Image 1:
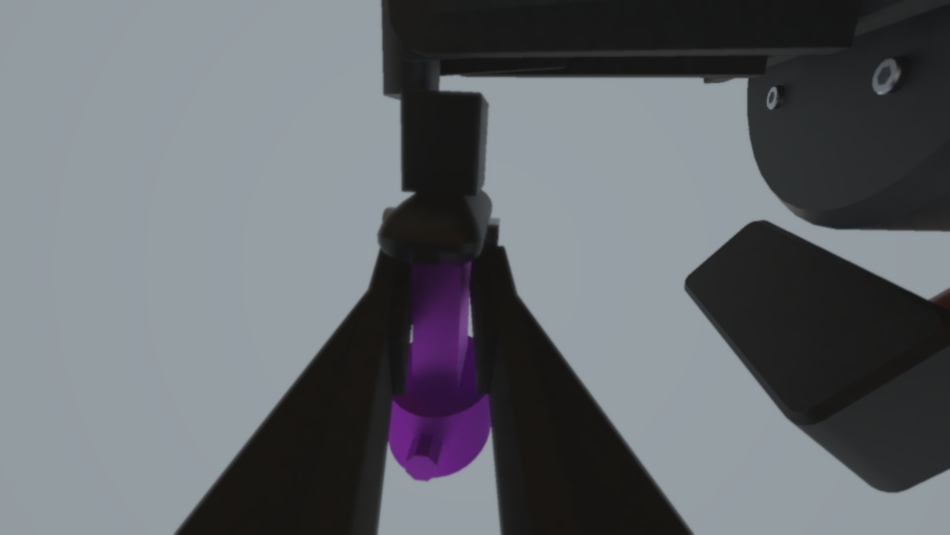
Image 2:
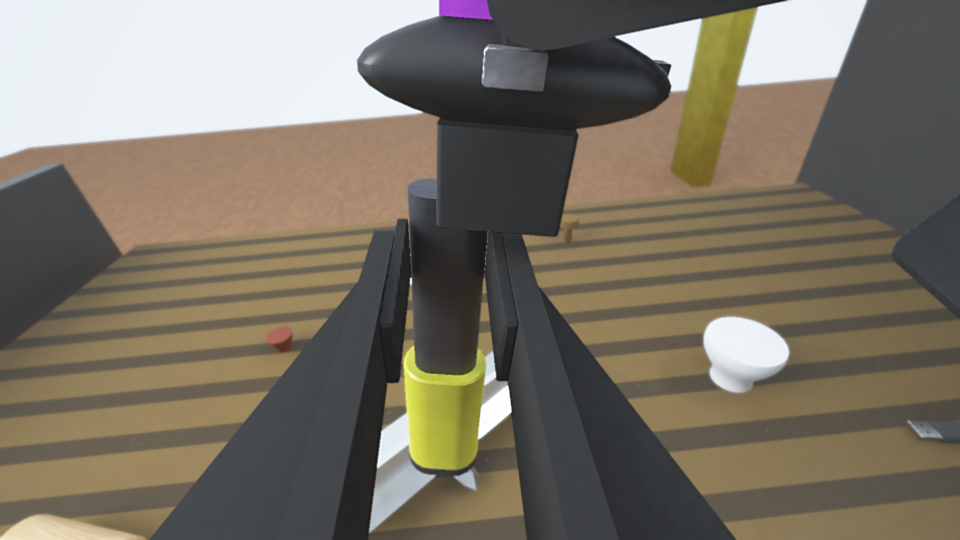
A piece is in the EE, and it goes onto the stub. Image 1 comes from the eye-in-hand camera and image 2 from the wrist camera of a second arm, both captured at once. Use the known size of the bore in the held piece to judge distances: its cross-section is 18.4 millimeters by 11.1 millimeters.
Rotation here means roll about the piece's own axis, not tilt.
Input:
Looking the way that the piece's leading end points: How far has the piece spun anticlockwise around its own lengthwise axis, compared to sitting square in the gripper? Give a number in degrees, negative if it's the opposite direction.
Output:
10
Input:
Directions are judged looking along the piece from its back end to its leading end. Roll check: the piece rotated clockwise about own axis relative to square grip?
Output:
No
